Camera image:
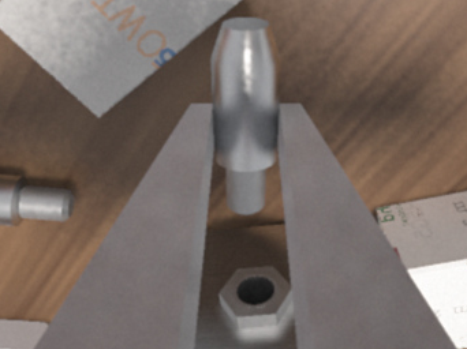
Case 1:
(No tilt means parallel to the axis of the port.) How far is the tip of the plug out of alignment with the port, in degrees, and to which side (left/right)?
7 degrees, left
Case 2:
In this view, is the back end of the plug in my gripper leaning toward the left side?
No
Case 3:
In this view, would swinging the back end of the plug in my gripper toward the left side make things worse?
No
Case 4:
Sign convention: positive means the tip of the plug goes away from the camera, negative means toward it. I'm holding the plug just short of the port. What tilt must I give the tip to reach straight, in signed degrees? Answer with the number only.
2
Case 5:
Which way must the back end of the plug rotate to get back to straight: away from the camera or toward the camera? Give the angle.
Toward the camera, 2°
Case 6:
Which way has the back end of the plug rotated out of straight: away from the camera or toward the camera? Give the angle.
Away from the camera, 2°
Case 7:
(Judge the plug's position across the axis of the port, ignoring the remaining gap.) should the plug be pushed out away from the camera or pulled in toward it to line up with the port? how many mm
pulled in toward the camera, 4.4 mm
